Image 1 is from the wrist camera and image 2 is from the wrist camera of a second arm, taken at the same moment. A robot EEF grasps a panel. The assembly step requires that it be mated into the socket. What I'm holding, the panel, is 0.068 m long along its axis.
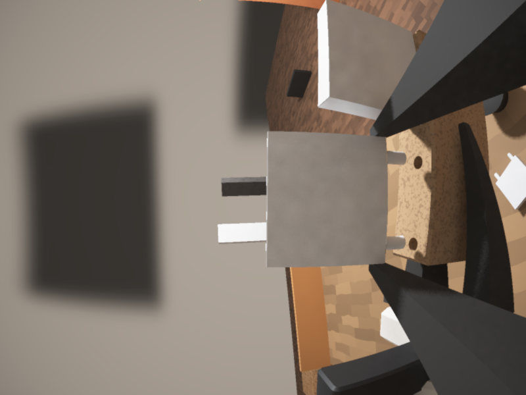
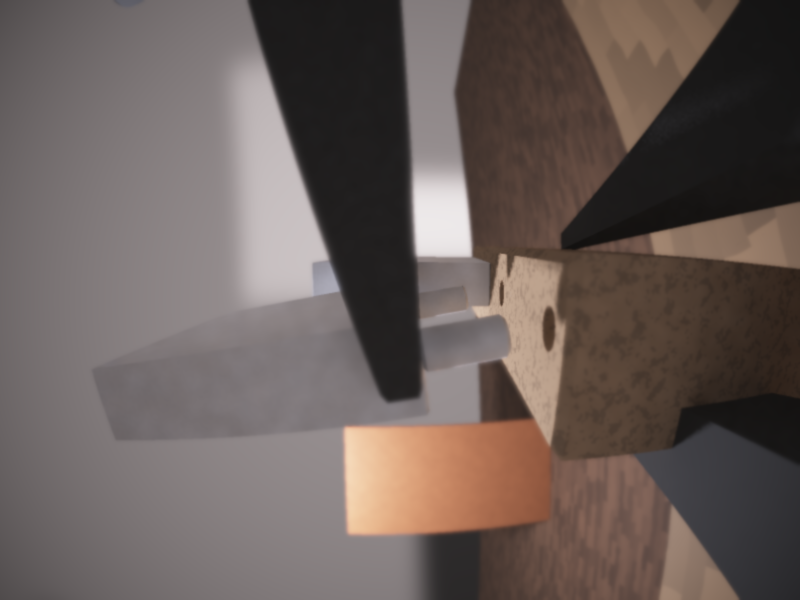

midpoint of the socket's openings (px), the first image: (416,203)
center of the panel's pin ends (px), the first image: (404,200)
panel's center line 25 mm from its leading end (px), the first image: (359,200)
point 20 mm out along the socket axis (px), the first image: (387,200)
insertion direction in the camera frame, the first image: [0.98, 0.08, 0.17]
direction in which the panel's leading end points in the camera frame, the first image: [1.00, 0.01, -0.01]
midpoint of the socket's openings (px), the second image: (519,306)
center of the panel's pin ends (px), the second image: (481,311)
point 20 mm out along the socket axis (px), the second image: (419,304)
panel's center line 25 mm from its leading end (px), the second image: (358,333)
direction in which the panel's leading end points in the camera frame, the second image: [0.98, -0.17, -0.05]
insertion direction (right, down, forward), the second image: [1.00, 0.01, -0.09]
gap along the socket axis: 7.6 mm
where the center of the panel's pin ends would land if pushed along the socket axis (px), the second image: (517,311)
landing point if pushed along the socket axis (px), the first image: (415,201)
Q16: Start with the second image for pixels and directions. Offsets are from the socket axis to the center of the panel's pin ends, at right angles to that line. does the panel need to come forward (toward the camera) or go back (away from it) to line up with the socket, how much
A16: forward, 1.1 mm
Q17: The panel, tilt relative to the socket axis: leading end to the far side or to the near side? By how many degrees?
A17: far side, 2 degrees
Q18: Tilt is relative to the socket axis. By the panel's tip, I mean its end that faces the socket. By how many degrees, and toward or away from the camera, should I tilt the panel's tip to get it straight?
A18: 2 degrees, toward the camera.
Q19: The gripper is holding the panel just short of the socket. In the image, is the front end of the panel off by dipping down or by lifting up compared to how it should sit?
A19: up
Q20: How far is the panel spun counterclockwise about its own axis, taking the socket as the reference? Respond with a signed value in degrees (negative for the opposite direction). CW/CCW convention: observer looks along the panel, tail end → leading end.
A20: 0
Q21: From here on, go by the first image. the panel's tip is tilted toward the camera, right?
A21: yes
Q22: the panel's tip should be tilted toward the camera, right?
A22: no
